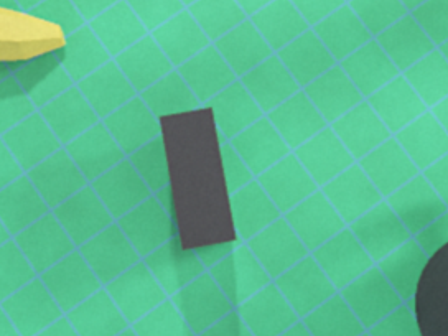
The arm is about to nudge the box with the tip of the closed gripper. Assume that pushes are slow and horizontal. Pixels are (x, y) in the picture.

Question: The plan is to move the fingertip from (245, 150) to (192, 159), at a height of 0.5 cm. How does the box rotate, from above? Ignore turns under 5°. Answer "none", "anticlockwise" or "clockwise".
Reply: anticlockwise
